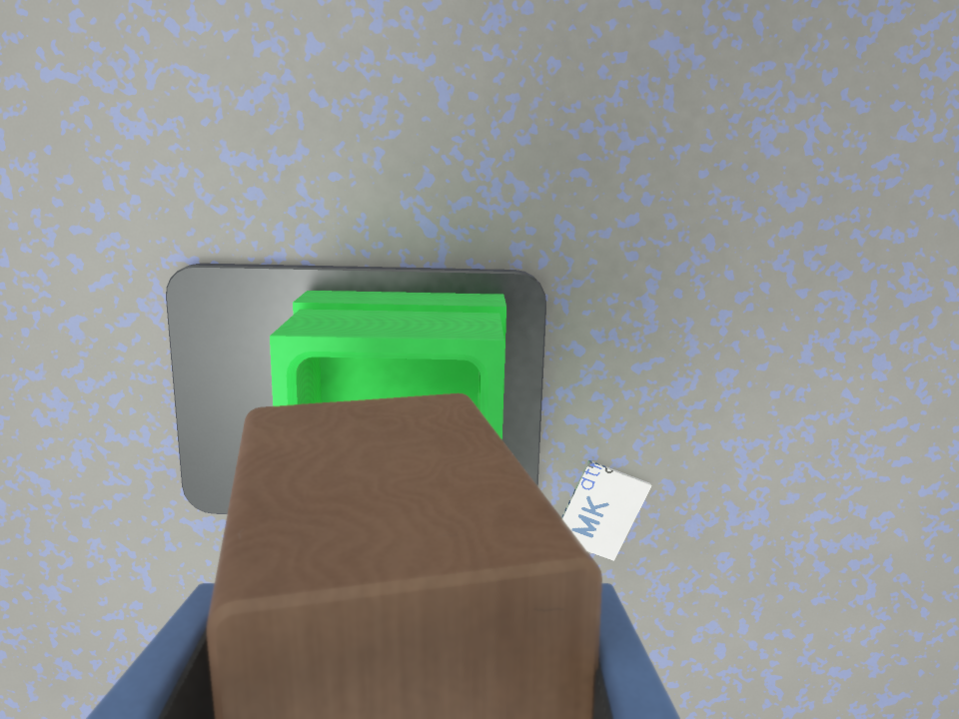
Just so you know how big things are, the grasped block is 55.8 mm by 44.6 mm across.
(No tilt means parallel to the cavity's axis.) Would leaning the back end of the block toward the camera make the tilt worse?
Yes
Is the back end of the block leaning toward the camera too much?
Yes
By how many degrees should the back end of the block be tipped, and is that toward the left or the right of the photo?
12°, toward the left.
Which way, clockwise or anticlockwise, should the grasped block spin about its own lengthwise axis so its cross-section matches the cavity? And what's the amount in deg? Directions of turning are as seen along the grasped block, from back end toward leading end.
clockwise, 1°
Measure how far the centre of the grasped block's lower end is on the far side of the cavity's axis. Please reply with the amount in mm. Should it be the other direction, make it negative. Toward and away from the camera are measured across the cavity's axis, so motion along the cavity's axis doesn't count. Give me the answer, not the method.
-6.1
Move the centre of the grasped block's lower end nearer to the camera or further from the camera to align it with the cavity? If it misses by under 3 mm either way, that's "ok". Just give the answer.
further
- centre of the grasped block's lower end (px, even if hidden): x=366, y=528
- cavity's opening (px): x=388, y=467
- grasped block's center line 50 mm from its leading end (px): x=400, y=689
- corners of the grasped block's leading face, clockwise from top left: x=249, y=411, x=467, y=395, x=468, y=629, x=268, y=657
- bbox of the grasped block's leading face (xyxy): [249, 395, 468, 657]
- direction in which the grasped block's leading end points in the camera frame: [-0.23, -0.24, 0.94]
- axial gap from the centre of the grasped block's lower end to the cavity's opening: 44.7 mm
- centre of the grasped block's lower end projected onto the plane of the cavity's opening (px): x=389, y=446
